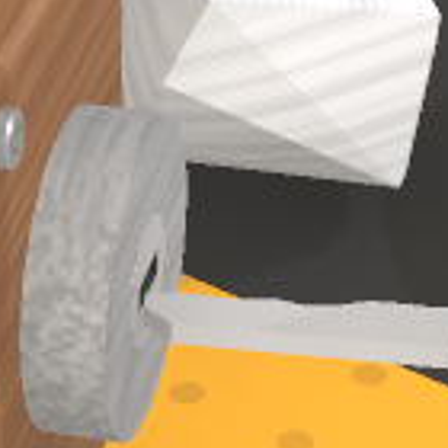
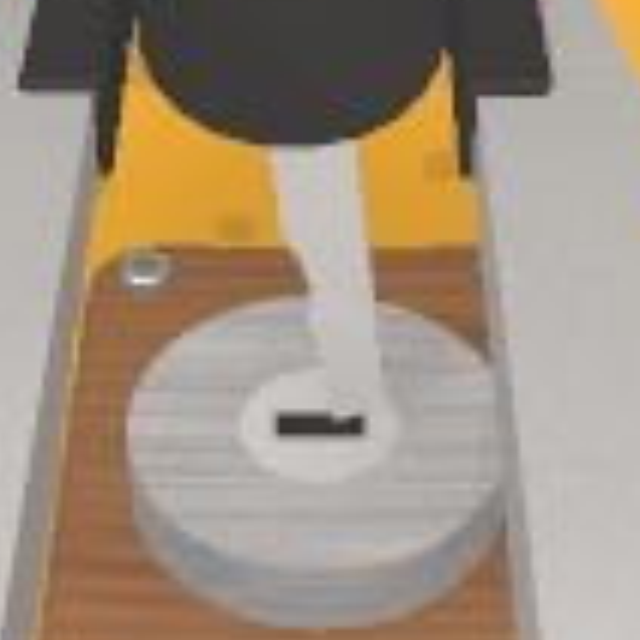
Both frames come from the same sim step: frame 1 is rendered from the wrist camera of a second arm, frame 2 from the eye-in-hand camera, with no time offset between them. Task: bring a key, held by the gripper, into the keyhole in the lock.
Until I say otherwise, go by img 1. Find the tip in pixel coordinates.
(144, 309)
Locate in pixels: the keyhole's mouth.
(147, 281)
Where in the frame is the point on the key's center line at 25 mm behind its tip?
(407, 332)
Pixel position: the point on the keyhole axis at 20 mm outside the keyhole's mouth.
(354, 309)
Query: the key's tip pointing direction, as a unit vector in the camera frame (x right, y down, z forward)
[-0.98, -0.12, 0.16]
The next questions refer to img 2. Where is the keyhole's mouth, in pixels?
(319, 424)
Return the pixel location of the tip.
(345, 408)
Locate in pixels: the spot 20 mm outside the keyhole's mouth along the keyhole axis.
(319, 253)
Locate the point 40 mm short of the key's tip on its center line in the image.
(293, 28)
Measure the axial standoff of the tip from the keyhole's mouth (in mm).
0 mm
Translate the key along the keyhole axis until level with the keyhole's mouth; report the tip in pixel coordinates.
(345, 410)
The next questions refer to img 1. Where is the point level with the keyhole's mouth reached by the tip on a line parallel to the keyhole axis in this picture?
(142, 308)
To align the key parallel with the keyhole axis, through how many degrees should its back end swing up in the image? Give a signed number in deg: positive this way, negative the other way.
-3
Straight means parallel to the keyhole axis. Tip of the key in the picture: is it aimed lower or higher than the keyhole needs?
lower
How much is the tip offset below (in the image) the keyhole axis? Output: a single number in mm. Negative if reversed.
3
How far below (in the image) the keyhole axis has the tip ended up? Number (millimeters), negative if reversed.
3
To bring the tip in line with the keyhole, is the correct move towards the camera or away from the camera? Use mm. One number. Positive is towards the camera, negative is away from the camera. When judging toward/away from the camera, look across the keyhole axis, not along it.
-1
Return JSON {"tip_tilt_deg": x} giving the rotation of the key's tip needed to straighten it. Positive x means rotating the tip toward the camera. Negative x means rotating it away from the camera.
{"tip_tilt_deg": -5}
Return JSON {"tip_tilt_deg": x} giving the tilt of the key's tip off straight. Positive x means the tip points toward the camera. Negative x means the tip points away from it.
{"tip_tilt_deg": 5}
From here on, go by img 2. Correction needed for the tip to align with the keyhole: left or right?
left
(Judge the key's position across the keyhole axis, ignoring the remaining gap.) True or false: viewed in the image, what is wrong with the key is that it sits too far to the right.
True
